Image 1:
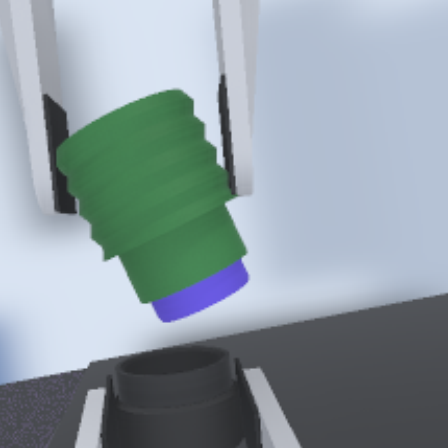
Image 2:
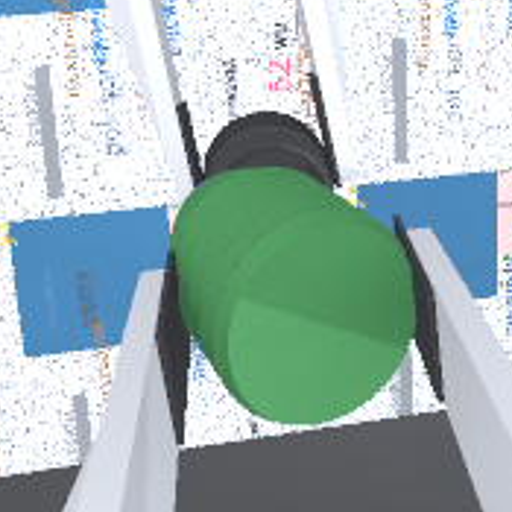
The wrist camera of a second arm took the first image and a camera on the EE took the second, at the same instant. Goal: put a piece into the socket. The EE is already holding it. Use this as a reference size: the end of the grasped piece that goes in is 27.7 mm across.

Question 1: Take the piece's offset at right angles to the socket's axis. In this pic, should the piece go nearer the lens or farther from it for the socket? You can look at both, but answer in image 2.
Farther

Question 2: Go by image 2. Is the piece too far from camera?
No

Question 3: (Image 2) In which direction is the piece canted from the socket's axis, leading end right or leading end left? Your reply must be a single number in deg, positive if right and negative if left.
-19

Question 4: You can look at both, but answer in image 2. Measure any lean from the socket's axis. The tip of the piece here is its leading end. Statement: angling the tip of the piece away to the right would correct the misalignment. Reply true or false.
true

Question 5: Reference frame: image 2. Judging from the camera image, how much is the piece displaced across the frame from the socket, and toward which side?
11.5 mm toward the left

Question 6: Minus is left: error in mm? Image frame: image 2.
-11.5 mm
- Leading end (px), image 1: [205, 300]
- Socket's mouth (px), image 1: [172, 359]
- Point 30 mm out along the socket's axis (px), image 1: [159, 254]
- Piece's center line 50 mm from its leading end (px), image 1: [125, 135]
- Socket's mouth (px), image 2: [271, 202]
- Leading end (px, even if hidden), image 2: [227, 226]
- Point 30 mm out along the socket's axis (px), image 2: [280, 255]
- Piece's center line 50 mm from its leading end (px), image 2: [319, 317]
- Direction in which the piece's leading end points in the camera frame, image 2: [-0.42, -0.15, 0.90]
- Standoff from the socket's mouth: 16.2 mm
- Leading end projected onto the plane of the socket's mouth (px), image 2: [226, 199]
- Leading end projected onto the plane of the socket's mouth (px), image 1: [212, 357]

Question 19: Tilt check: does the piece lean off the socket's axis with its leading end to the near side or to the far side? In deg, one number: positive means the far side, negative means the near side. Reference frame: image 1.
0
